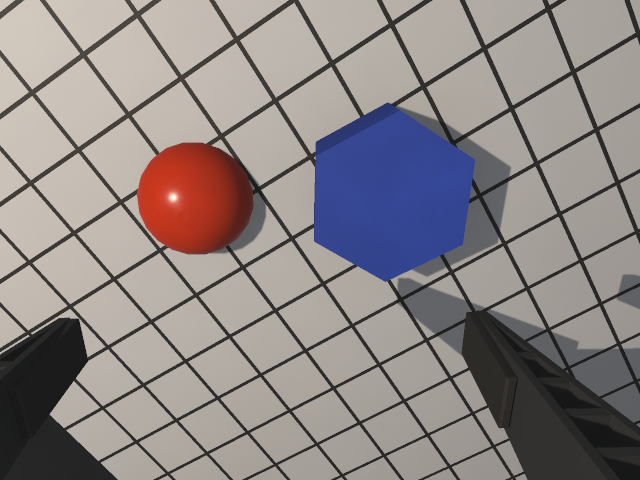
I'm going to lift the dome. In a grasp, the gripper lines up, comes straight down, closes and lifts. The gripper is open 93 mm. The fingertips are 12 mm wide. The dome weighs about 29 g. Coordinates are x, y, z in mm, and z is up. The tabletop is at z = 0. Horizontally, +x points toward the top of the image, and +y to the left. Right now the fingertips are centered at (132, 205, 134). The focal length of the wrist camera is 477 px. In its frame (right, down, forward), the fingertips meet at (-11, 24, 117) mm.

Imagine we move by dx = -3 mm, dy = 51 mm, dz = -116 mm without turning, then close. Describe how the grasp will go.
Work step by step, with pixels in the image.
Open fingertips: (86, 208) and (283, 205)
Their height above the table: 19 mm
Way in: clear.
The fingers overlap it by 10 mm from their tips.
They meet a corner or a slope.
That's too steep for friction to hold.
Answer: It slips out of the fingers as they lift.
